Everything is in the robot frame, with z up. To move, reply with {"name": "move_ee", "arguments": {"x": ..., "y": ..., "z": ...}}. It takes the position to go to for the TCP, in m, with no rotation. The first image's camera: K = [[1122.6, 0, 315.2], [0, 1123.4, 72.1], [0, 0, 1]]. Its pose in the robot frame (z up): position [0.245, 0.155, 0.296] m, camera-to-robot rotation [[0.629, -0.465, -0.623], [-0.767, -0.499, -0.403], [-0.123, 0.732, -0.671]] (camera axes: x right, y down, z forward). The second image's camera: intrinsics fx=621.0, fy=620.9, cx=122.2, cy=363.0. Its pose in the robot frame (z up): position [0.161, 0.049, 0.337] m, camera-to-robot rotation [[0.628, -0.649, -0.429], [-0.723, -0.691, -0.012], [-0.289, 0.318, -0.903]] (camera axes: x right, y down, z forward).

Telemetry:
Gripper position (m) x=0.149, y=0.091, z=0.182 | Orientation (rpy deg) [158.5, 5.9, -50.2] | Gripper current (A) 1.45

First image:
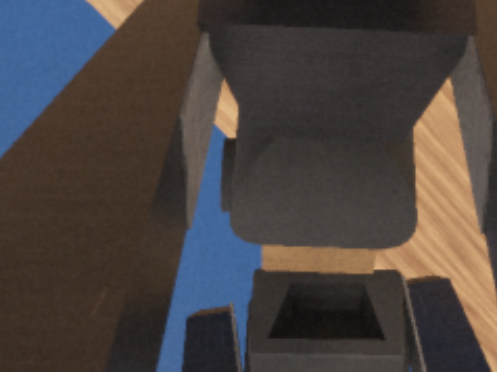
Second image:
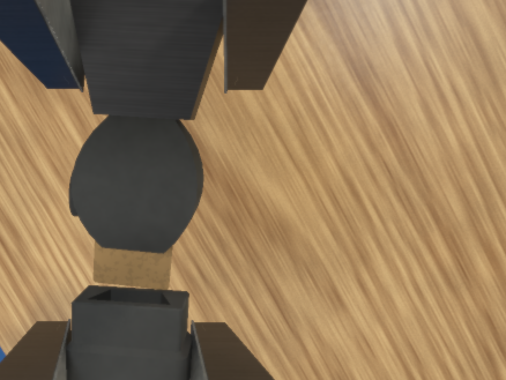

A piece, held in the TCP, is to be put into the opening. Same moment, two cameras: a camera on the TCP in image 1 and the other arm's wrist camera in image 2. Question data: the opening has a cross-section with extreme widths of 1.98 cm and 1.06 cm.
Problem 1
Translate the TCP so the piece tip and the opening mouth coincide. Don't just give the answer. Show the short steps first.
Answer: Now at x=0.149, y=0.091, z=0.182
Move by x=0.001, y=-0.003, z=0.012
x: 0.149 + 0.001 = 0.150
y: 0.091 - 0.003 = 0.088
z: 0.182 + 0.012 = 0.194
So: {"name": "move_ee", "arguments": {"x": 0.150, "y": 0.088, "z": 0.194}}
